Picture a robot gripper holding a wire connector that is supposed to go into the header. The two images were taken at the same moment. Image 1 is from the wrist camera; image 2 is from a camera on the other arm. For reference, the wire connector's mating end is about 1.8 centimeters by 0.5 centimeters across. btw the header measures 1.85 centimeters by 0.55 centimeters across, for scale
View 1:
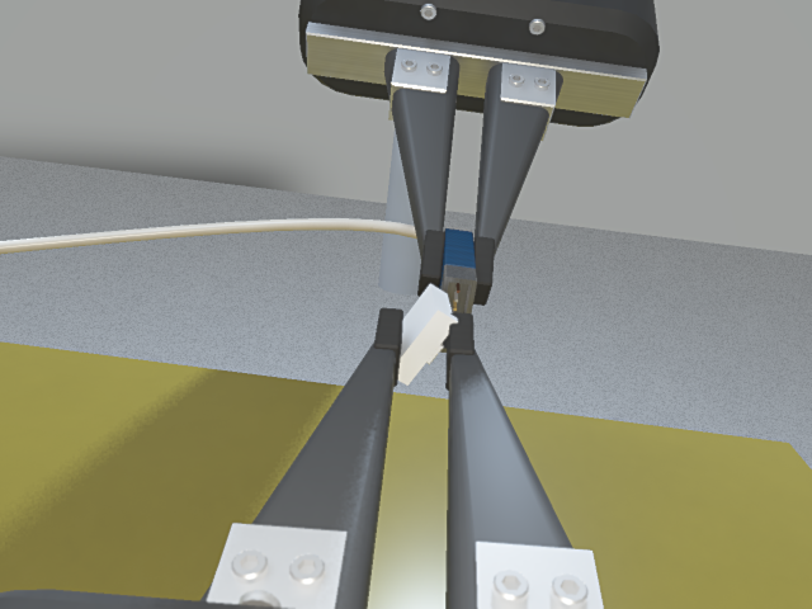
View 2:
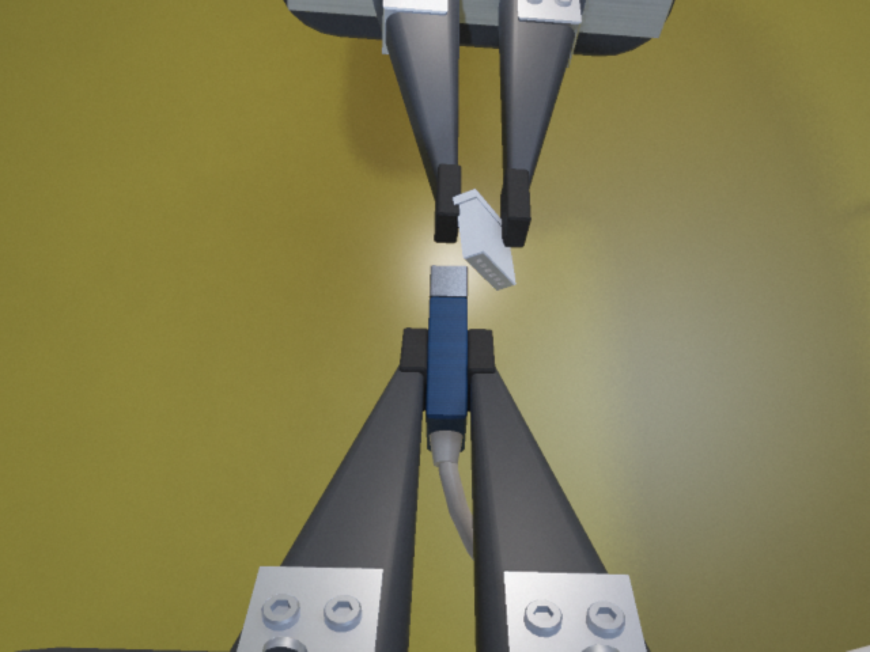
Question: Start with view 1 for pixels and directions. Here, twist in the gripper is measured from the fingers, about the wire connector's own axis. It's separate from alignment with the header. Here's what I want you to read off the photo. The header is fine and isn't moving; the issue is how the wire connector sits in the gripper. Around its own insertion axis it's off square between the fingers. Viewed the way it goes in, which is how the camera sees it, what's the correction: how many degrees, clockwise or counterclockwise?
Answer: 32 degrees counterclockwise
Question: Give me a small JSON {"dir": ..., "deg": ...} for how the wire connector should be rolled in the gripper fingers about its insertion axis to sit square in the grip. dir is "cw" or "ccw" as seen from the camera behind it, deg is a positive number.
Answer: {"dir": "ccw", "deg": 32}
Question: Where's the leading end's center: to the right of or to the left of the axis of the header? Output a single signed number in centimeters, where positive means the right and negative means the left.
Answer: -0.92
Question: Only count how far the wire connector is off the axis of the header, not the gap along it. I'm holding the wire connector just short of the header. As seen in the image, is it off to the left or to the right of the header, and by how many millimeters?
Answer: To the left, 9.2 mm
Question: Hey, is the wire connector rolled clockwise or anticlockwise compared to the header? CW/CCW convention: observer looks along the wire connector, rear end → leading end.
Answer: Clockwise
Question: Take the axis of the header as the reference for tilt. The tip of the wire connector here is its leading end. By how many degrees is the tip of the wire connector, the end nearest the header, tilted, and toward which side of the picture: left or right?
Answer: 6° to the left
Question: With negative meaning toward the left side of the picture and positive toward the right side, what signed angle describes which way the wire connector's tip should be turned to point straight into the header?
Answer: +6°
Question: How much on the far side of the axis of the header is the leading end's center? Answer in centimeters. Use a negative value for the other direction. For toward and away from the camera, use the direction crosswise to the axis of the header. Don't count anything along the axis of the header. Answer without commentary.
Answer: -0.20
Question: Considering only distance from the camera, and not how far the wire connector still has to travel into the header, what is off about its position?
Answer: It is too close to the camera
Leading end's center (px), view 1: (417, 316)
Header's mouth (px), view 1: (454, 316)
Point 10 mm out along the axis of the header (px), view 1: (454, 336)
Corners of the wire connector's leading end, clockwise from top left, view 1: (430, 282), (447, 293), (404, 348), (387, 338)
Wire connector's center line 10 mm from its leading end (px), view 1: (420, 335)
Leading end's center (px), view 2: (490, 272)
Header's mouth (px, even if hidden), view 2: (448, 290)
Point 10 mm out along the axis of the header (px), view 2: (449, 252)
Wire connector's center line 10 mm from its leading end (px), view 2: (485, 235)
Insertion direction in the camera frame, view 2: [-0.02, 0.89, -0.46]
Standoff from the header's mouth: 0.43 cm
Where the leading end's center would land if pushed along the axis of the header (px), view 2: (490, 289)
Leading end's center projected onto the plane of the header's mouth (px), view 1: (417, 308)
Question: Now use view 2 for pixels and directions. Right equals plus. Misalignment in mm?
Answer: 9.4 mm
